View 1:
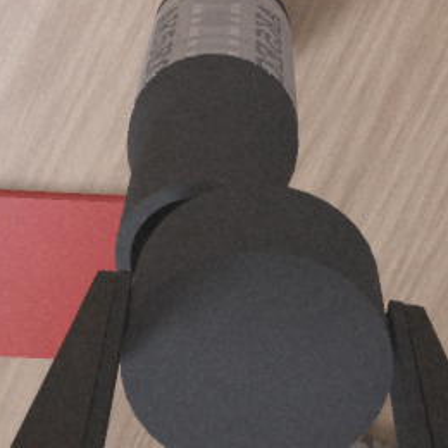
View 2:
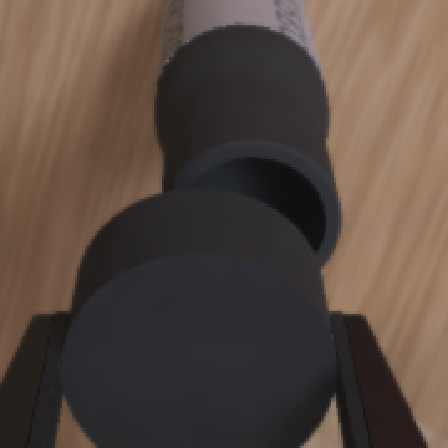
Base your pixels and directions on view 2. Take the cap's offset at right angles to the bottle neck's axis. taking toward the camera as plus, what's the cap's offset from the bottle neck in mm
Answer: -3.2 mm
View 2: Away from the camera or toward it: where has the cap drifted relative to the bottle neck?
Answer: Away from it
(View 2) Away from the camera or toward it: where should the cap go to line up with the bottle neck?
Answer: Toward it
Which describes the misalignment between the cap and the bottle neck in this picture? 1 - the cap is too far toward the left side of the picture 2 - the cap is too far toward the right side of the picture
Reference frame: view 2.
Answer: 1
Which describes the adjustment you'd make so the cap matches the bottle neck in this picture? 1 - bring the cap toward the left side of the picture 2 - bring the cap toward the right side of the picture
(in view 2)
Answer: 2
